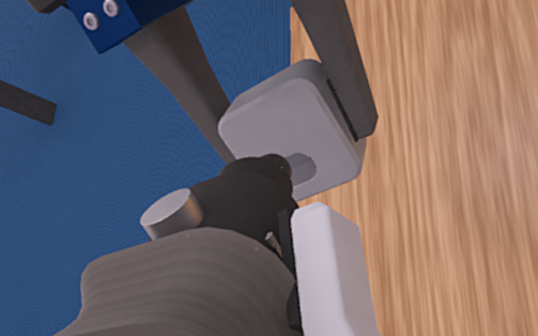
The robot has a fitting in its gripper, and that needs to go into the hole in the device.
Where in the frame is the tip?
(260, 173)
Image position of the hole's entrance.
(289, 173)
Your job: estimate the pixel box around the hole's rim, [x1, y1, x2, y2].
[263, 154, 316, 190]
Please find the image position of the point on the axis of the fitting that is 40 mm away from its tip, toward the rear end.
(200, 292)
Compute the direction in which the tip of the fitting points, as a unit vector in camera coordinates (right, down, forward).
[0.31, -0.54, 0.78]
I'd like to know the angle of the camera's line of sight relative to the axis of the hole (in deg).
35 degrees
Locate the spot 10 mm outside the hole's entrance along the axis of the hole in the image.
(281, 191)
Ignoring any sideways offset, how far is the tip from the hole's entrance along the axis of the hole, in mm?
30.6 mm
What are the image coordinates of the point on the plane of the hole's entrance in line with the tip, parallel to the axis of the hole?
(288, 114)
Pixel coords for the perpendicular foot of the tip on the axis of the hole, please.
(263, 237)
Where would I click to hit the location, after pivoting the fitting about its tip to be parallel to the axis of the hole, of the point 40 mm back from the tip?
(201, 297)
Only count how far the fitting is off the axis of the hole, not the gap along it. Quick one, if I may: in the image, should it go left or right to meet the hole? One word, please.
right
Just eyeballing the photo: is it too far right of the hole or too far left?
It's too far left.
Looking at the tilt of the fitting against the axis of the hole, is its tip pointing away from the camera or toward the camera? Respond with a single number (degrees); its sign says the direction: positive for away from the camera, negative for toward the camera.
2
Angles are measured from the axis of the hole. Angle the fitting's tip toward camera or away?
toward
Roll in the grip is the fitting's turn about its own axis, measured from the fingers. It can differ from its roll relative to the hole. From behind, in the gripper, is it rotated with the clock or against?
with
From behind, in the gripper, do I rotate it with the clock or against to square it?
against
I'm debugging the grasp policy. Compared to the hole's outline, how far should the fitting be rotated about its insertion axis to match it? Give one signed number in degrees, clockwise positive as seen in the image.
-5°
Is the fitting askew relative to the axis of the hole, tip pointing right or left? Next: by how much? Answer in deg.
right, 1 degree
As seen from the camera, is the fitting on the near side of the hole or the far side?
near
